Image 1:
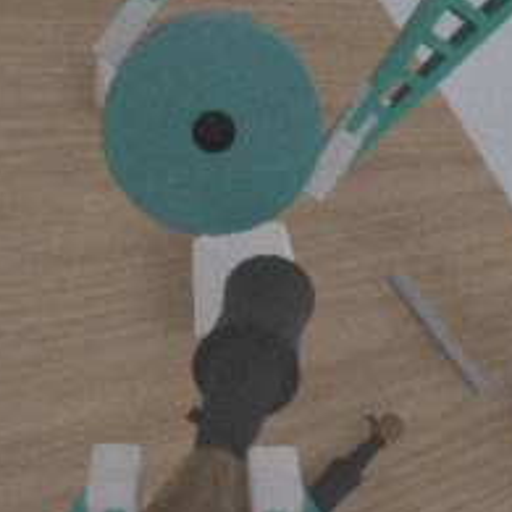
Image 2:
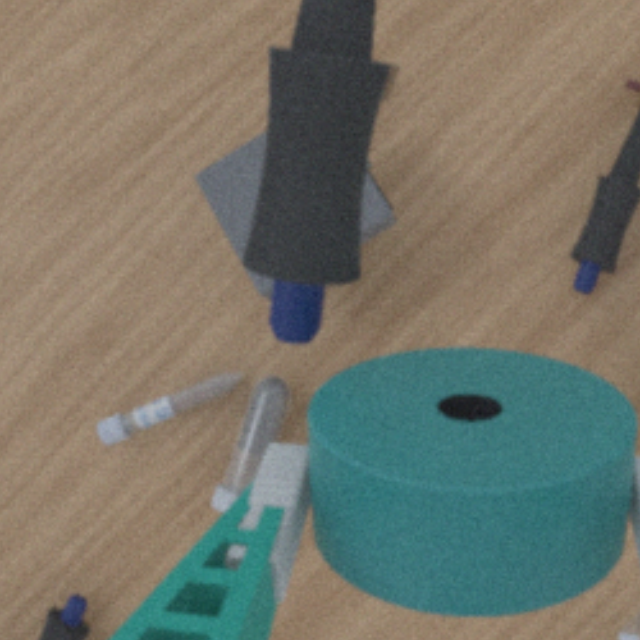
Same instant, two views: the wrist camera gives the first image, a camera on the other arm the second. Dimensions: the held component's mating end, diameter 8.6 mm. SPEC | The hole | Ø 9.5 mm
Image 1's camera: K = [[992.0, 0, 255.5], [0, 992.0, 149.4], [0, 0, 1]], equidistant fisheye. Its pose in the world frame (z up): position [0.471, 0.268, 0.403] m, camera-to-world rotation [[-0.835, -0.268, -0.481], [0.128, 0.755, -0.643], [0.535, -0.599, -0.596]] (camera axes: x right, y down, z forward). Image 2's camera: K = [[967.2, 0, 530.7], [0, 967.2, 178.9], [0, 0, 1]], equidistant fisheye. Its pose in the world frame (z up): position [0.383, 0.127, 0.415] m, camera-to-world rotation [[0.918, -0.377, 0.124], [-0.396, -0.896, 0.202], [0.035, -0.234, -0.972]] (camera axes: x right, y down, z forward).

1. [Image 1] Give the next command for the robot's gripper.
Tilt the held component's rear end 8.0° right, pivoting on its tip. Move the held component 13.6 mm left and 32.1 mm toward the camera. Then guide it straight in.
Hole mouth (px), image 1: (213, 131)
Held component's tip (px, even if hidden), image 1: (275, 276)
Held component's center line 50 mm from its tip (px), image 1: (242, 382)
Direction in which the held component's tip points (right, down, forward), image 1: [0.13, -0.25, 0.96]
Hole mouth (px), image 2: (469, 407)
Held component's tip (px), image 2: (293, 338)
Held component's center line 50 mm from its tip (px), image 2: (334, 29)
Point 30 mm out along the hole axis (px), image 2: (476, 203)
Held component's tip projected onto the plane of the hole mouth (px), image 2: (293, 348)
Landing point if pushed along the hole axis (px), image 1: (275, 273)
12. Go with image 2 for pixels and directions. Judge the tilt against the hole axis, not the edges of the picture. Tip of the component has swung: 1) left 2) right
1
